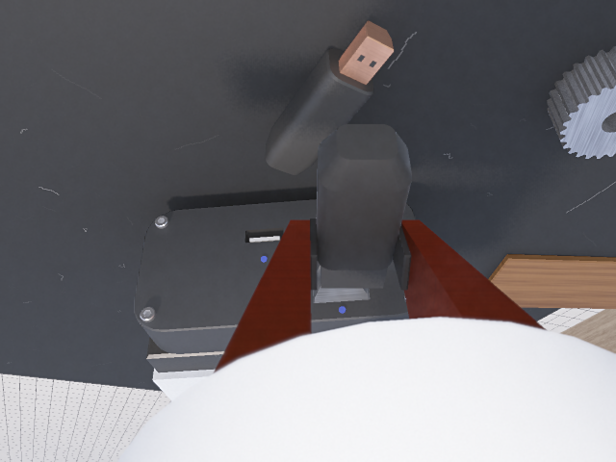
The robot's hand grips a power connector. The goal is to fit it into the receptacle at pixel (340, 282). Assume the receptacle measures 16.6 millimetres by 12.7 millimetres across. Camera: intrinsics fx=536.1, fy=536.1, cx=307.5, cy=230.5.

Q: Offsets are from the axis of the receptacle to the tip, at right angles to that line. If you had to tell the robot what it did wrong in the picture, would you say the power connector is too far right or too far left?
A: I'd say it's too far right.

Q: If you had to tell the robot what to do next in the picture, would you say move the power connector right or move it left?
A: I'd say move it left.

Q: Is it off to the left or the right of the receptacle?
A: right

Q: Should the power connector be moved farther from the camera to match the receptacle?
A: Yes

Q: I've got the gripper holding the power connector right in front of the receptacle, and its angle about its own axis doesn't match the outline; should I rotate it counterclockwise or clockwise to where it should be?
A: Rotate it 2° counterclockwise.

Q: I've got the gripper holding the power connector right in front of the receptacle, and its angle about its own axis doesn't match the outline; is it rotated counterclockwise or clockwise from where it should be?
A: It's rotated 2° clockwise from where it should be.

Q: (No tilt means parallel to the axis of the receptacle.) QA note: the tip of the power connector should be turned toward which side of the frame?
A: Right

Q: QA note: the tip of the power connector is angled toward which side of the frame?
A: Left
